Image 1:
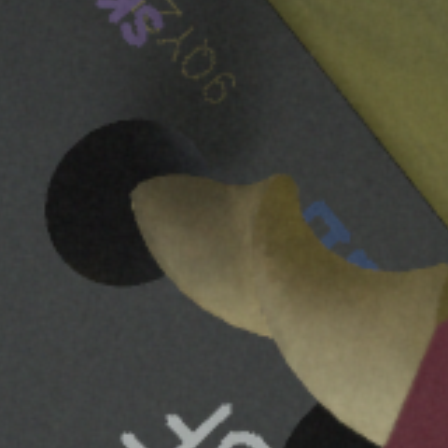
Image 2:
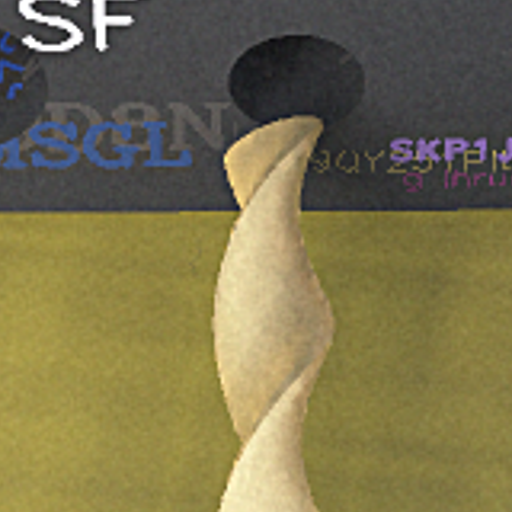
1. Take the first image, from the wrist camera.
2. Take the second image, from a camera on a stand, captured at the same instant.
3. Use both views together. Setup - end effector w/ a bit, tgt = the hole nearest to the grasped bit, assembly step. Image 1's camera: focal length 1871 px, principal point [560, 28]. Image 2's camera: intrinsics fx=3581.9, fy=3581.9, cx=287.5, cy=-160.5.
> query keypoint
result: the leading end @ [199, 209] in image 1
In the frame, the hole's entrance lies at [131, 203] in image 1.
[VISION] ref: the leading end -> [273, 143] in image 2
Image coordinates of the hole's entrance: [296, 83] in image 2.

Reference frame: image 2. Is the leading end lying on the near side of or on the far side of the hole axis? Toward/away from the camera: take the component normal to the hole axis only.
far side
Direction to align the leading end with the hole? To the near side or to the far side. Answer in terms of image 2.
near side
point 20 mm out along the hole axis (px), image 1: [202, 256]
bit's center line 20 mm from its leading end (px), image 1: [279, 263]
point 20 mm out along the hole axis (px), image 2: [297, 221]
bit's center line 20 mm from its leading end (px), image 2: [273, 284]
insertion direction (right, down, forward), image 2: [0.00, -0.67, 0.74]
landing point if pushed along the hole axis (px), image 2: [273, 106]
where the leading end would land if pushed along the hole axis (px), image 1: [180, 196]
